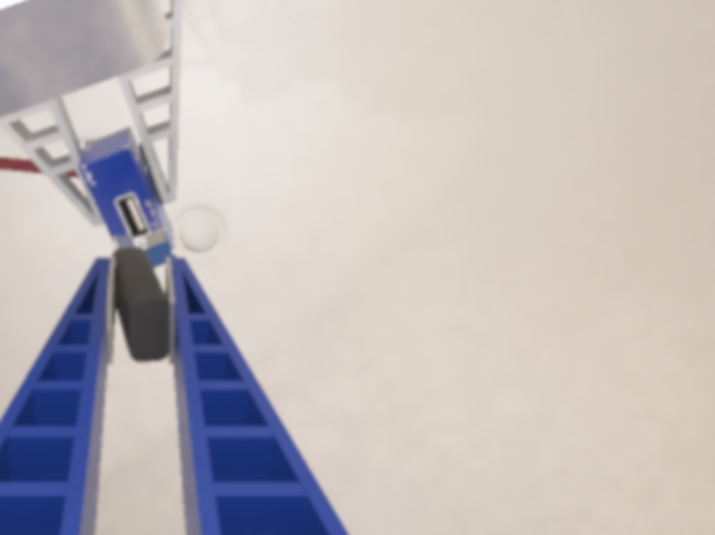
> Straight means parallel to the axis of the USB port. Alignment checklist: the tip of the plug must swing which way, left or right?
right

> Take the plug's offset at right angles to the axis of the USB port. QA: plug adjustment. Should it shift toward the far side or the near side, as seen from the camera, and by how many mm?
Near side, 4.6 mm

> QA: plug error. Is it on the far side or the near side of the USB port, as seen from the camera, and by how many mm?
Far side, 4.6 mm

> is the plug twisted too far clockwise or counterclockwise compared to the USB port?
clockwise

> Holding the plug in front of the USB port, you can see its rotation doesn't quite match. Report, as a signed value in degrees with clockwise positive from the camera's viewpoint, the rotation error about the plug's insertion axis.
+22 degrees

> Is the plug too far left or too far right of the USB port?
left

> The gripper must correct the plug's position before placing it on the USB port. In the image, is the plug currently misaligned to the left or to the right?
To the left

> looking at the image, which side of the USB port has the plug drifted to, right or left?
left

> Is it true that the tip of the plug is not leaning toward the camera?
Yes

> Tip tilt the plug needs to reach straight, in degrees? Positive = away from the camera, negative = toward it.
-4°
